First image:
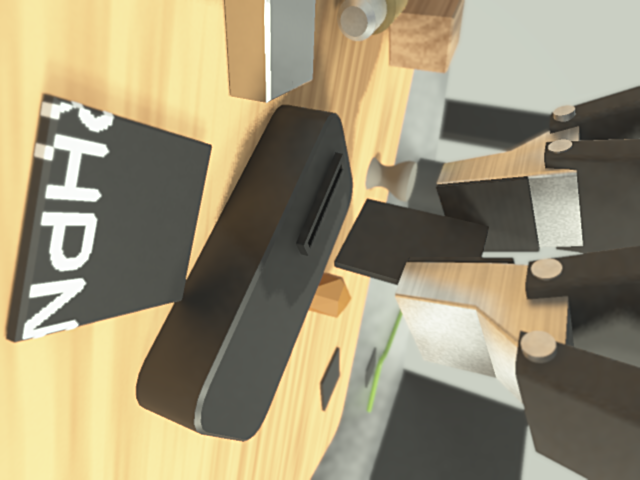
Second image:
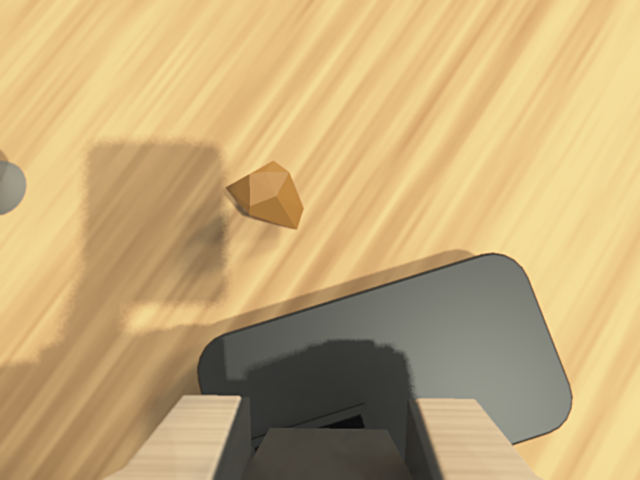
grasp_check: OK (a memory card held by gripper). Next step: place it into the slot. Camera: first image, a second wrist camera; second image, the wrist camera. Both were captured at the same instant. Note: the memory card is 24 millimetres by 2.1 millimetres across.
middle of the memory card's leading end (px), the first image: [351, 230]
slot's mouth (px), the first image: [326, 204]
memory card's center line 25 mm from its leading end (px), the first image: [450, 256]
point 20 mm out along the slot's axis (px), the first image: [401, 222]
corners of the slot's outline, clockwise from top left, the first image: [341, 162], [343, 169], [310, 247], [308, 242]
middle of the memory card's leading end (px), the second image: [328, 433]
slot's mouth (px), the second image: [309, 438]
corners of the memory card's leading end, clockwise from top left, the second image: [269, 427], [386, 429], [387, 440], [269, 438]
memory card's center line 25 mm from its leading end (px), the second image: [327, 475]
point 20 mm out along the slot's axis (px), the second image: [304, 467]
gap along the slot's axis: 8.3 mm
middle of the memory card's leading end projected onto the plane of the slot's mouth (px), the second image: [328, 424]
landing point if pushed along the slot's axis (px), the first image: [321, 222]
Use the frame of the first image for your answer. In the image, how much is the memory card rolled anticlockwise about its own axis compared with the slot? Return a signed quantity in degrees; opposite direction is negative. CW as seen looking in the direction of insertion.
-17
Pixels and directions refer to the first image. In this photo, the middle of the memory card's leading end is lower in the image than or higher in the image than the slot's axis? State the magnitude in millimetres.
lower, 5.1 mm
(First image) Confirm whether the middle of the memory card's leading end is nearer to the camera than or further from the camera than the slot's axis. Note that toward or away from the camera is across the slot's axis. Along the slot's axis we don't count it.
nearer
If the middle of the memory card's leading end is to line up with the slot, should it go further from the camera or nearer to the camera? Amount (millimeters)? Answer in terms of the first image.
further, 0.7 mm
